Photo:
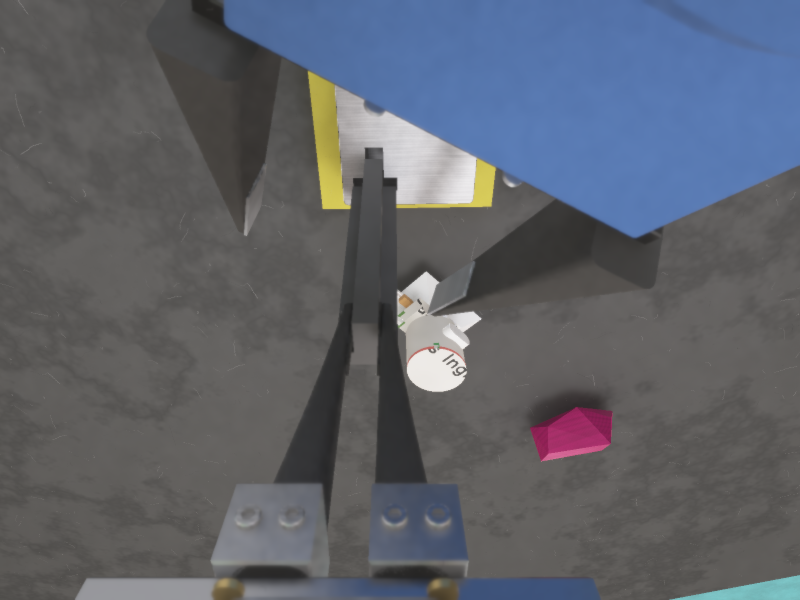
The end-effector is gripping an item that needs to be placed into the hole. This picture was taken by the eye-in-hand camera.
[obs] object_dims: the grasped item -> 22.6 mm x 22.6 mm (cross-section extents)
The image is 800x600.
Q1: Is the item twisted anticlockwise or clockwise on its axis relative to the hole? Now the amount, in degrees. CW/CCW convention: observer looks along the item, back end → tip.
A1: 1 degree clockwise
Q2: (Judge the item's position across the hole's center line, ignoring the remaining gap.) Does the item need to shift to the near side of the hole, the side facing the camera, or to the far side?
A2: near
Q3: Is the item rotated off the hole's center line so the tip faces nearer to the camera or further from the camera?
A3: Nearer
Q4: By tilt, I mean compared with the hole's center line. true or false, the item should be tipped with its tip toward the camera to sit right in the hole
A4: false
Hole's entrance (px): (374, 169)
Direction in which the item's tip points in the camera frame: [0.00, -0.71, 0.71]
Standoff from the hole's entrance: 2.6 mm
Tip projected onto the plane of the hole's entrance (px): (374, 176)
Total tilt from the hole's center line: 9 degrees
